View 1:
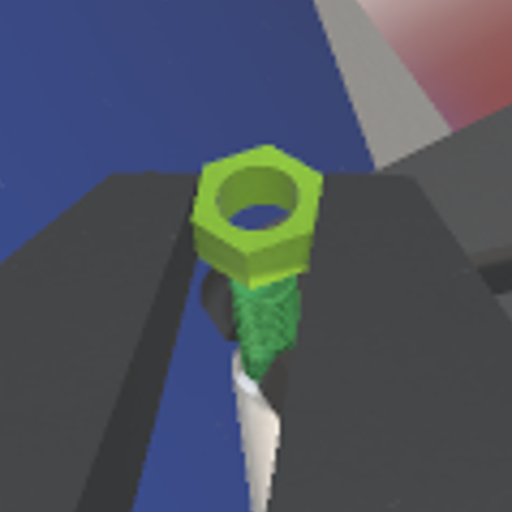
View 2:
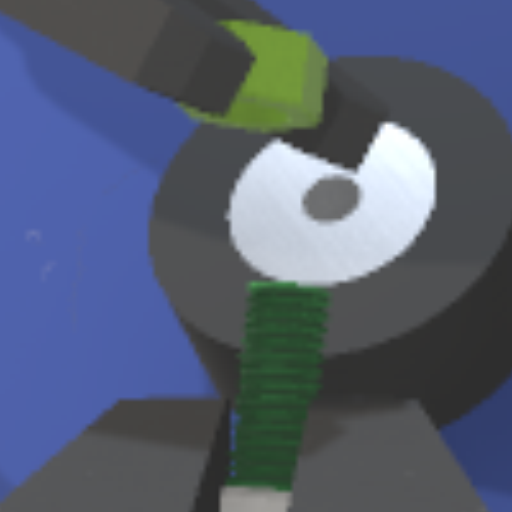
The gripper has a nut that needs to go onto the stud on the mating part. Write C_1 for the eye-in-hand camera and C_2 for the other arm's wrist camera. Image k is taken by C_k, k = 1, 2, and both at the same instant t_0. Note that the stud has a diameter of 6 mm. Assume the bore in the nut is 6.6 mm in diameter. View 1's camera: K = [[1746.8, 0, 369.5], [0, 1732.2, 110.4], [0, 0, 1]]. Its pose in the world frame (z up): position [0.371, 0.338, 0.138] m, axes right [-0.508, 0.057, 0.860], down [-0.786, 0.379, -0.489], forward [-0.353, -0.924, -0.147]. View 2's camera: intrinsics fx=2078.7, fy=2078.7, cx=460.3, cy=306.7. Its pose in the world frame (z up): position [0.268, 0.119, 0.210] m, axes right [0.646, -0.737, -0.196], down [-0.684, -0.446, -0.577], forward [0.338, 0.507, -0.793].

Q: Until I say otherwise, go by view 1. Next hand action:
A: Shift the nut 5.2 mm to the far side. Then push it straight on.
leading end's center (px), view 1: (261, 236)
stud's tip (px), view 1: (263, 274)
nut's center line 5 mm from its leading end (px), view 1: (257, 198)
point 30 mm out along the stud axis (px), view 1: (237, 44)
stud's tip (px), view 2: (289, 288)
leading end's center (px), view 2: (244, 113)
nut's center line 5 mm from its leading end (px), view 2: (252, 45)
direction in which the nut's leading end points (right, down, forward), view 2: [-0.10, 0.98, -0.17]
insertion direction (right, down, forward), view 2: [-0.10, 0.98, -0.17]
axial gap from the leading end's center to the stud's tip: 12.5 mm
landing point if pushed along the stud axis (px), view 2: (223, 287)
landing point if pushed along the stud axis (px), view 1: (271, 322)

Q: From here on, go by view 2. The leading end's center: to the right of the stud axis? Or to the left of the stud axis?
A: left

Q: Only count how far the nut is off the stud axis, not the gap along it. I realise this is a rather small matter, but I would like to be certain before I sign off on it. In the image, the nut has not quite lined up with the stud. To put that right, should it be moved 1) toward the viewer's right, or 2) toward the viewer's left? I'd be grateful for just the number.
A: 1

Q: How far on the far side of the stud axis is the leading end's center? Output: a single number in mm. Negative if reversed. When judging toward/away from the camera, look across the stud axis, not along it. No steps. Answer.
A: 2.5

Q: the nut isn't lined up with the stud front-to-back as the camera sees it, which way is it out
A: back, away from the camera
